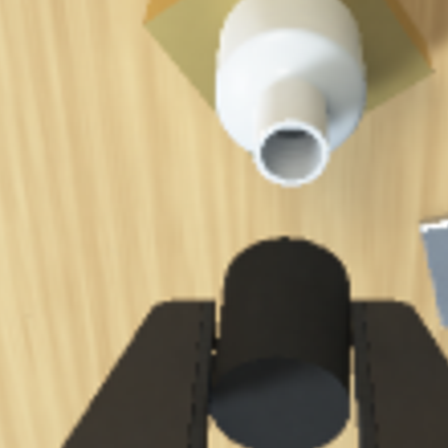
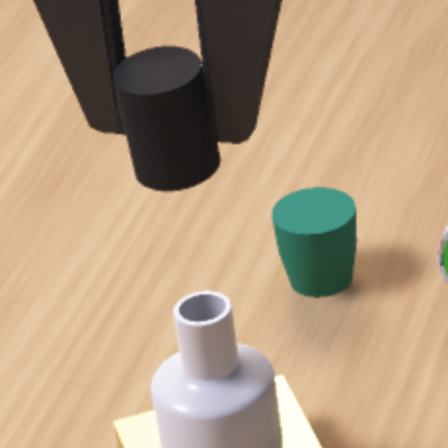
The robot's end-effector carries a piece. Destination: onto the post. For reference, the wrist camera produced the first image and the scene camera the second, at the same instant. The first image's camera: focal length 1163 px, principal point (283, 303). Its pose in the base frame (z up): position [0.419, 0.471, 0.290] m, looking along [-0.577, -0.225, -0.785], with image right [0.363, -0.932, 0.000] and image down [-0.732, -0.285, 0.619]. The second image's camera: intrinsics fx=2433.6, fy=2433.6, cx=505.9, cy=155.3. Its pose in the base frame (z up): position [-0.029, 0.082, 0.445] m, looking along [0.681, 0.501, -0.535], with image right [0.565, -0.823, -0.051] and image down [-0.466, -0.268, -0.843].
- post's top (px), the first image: (291, 154)
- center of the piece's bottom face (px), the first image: (287, 285)
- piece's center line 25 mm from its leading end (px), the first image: (280, 397)
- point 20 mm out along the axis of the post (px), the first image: (292, 214)
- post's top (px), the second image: (202, 307)
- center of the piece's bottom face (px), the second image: (178, 167)
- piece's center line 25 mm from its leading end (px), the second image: (158, 77)
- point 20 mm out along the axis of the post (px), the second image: (192, 239)
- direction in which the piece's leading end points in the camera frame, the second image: [0.10, 0.82, 0.57]
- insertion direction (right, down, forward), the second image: [0.05, 0.84, 0.54]
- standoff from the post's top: 40.6 mm
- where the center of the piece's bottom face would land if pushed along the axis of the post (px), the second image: (198, 307)
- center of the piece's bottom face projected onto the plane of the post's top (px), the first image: (286, 154)
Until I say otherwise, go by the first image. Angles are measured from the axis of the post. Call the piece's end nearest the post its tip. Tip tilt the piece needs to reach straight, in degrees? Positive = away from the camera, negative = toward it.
+3°
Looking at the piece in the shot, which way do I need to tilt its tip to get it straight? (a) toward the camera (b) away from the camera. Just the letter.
b
